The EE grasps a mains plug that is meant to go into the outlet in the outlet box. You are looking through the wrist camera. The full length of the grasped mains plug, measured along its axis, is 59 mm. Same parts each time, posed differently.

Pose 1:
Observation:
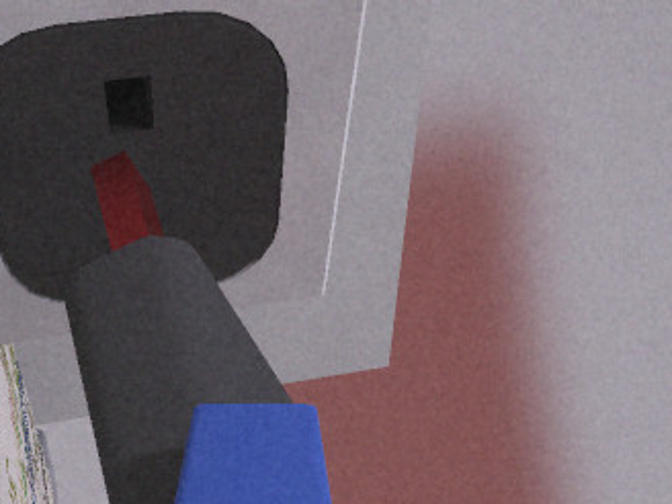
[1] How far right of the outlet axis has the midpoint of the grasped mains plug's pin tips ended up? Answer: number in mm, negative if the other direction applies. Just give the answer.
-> 1
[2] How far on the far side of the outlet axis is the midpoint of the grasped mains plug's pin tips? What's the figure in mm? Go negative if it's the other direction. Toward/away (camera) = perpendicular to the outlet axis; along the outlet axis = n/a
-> 2
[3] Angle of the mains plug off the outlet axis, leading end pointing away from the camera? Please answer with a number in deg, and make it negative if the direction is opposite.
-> 1
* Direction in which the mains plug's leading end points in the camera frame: [-0.27, -0.86, 0.44]
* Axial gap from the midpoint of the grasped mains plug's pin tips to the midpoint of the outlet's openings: 7 mm

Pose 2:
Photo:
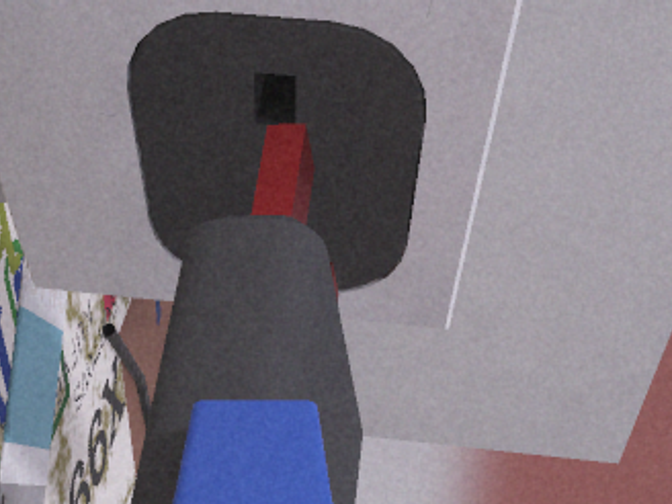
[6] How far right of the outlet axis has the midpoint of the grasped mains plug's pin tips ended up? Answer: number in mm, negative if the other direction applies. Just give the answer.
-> 5
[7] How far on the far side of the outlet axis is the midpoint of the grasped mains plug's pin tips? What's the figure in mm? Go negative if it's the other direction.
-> -6
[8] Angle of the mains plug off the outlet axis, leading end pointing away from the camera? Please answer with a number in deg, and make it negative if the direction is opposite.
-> -4
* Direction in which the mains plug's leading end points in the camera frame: [0.13, -0.90, 0.42]
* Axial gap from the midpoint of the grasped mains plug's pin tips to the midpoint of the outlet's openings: 12 mm

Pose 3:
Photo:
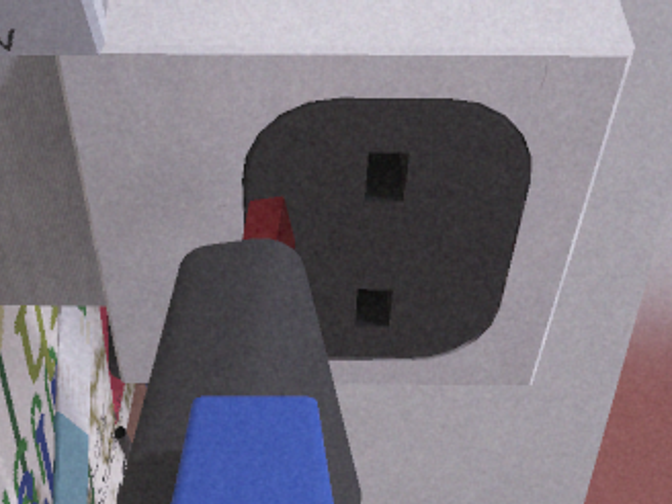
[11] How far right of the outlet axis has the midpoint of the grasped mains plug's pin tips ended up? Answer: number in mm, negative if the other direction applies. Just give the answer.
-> -11
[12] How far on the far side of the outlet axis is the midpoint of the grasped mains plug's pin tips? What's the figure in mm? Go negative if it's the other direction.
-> -1
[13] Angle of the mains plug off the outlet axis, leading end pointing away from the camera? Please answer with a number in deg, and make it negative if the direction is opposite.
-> 7
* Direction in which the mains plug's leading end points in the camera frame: [0.09, -0.75, 0.65]
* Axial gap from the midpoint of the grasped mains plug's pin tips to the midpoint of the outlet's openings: 9 mm

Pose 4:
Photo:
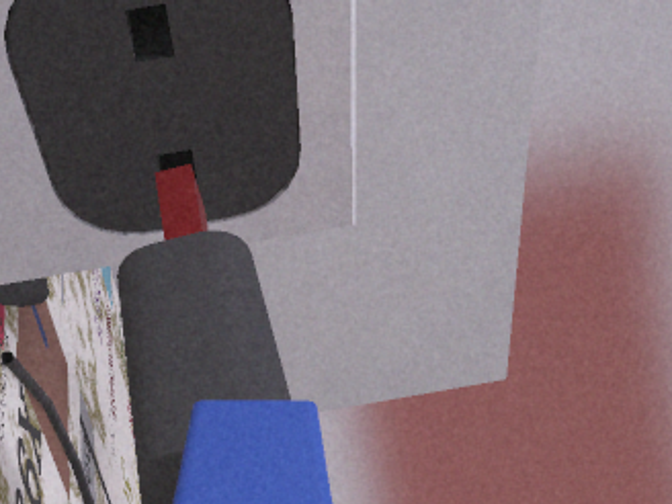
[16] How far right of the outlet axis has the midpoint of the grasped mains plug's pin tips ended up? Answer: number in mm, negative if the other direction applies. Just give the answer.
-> 2
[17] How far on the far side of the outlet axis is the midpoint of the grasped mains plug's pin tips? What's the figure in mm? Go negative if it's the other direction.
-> 2
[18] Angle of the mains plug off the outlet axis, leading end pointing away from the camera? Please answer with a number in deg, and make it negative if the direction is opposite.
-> 3
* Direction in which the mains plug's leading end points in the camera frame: [-0.17, -0.83, 0.54]
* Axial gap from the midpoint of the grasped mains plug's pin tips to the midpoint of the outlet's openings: 25 mm

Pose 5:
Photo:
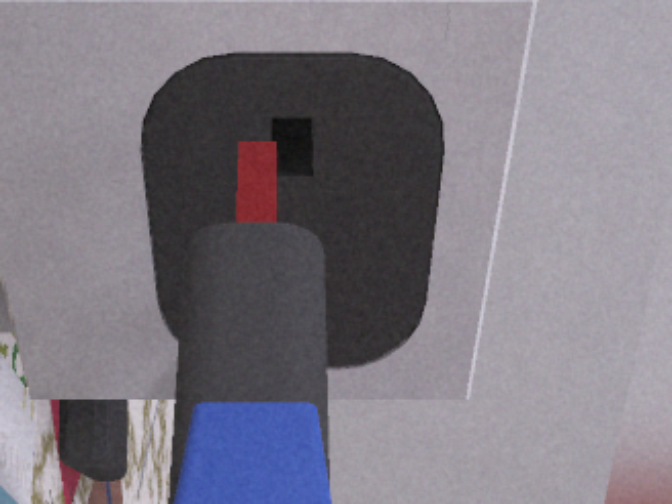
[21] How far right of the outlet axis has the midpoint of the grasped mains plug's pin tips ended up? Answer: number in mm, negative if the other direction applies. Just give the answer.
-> -4
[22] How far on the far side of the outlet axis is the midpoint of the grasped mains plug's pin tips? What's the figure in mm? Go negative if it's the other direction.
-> -3
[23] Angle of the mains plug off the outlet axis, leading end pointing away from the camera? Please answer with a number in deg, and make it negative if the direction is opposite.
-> -15
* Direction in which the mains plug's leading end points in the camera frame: [0.00, -0.87, 0.49]
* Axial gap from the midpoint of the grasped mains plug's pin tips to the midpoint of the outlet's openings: 5 mm

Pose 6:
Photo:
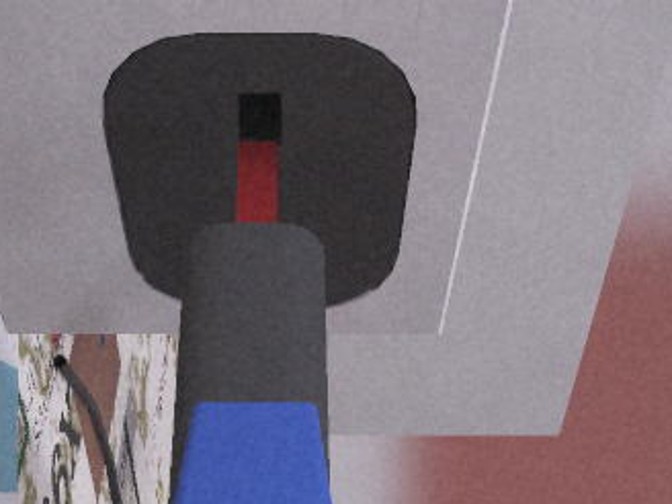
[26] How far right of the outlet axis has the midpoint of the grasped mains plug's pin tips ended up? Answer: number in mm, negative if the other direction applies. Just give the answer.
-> 0
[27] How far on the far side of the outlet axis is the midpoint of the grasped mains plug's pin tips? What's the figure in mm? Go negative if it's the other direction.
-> 0
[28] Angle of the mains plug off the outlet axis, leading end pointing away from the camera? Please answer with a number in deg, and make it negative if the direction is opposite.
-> 0
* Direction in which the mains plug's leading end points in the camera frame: [0.00, -0.87, 0.49]
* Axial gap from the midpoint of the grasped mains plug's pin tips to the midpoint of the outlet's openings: 6 mm

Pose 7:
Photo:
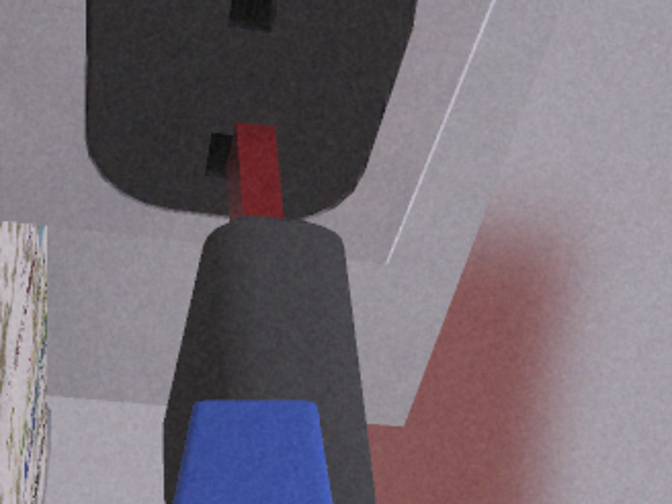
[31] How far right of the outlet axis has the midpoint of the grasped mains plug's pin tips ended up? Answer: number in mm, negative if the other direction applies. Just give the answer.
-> -1
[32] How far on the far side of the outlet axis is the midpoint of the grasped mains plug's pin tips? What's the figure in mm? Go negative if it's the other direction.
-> 6
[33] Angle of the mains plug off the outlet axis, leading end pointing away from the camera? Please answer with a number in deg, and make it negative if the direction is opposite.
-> -3
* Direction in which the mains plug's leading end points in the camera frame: [-0.08, -0.91, 0.42]
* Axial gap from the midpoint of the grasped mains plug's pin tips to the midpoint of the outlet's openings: 14 mm

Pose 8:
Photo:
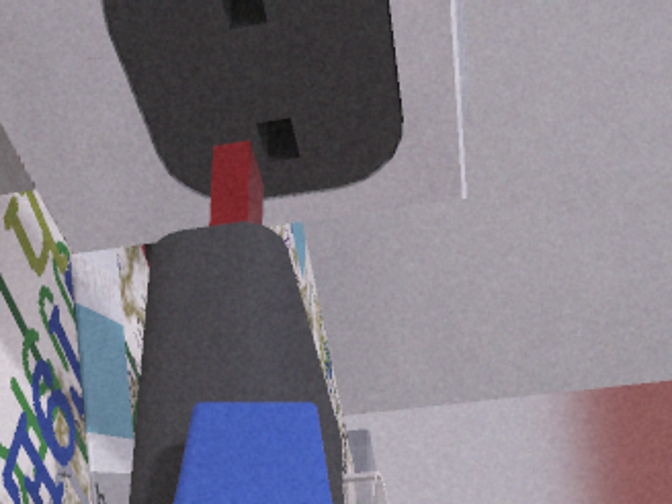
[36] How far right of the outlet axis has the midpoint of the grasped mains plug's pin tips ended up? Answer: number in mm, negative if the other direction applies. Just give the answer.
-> 0
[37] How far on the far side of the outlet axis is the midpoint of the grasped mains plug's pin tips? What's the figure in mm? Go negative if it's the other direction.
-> 0
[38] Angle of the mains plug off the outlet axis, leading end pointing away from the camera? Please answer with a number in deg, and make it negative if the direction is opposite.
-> 0
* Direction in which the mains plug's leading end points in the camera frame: [0.00, -0.87, 0.49]
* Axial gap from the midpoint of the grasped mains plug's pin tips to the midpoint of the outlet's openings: 28 mm
